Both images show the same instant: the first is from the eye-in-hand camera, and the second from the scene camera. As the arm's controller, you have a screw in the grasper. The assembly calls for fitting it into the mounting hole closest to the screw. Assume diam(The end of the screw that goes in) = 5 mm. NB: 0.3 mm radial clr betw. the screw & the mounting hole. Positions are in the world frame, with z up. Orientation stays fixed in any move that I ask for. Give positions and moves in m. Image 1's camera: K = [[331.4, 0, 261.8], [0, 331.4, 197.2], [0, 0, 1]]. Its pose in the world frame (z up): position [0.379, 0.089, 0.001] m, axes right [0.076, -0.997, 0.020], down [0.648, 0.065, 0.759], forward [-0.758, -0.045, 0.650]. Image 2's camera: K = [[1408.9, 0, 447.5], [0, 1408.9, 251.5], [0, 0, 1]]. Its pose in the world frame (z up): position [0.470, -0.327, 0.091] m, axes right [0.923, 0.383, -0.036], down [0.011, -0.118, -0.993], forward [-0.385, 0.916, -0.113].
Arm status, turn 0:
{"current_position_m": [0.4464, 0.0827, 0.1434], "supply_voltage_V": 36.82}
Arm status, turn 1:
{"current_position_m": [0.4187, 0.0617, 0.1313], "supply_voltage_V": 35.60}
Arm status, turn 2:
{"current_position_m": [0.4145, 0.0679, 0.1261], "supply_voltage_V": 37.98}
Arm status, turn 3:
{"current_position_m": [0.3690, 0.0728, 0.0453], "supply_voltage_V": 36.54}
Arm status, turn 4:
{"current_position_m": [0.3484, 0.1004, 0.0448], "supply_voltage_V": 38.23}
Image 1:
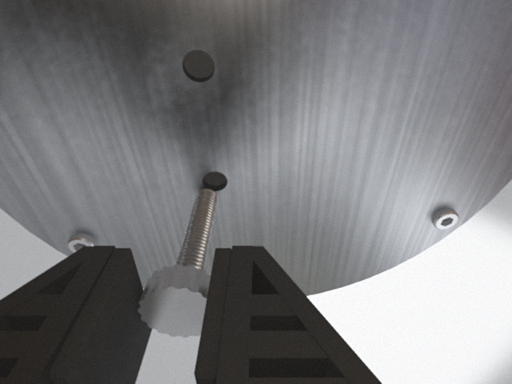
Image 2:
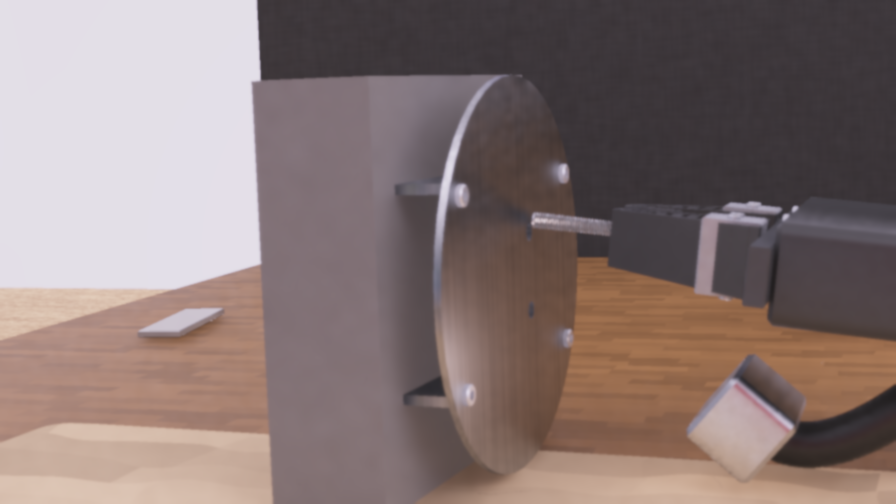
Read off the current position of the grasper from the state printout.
[0.3484, 0.1004, 0.0448]
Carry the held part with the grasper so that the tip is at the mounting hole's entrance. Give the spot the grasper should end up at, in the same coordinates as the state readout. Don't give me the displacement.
[0.3474, 0.0983, 0.0412]
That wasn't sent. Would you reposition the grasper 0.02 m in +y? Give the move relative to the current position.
[0.0000, 0.0200, 0.0000]
